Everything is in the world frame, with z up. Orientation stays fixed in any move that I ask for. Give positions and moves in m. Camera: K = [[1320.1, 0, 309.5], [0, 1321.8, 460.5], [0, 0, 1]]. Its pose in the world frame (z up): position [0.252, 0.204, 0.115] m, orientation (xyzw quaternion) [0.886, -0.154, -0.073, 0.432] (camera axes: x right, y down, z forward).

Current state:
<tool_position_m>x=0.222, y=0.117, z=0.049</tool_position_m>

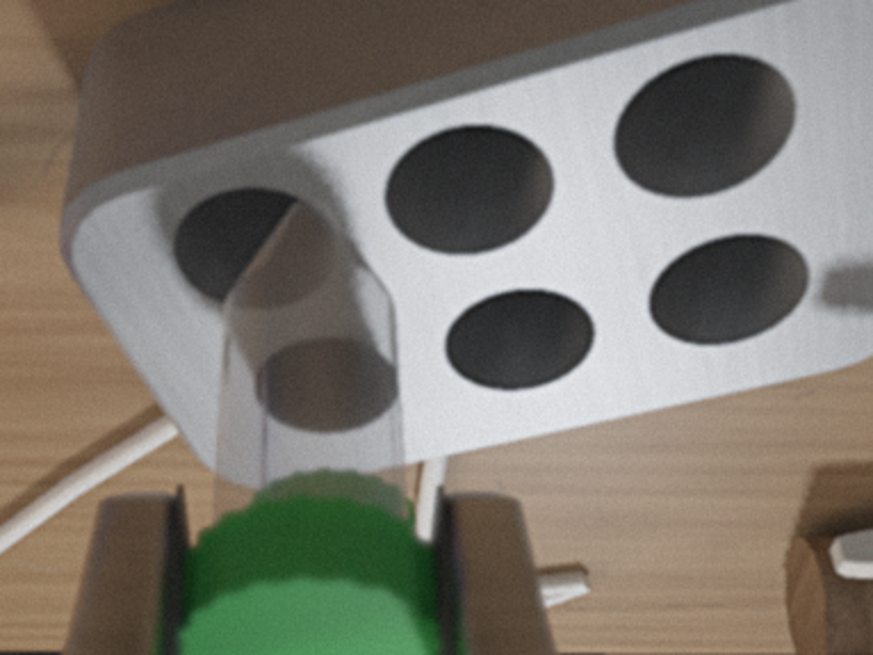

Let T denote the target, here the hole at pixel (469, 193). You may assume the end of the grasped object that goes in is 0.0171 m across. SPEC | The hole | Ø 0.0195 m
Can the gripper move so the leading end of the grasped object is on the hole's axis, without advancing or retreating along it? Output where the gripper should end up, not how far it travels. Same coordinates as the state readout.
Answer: x=0.237, y=0.106, z=0.049
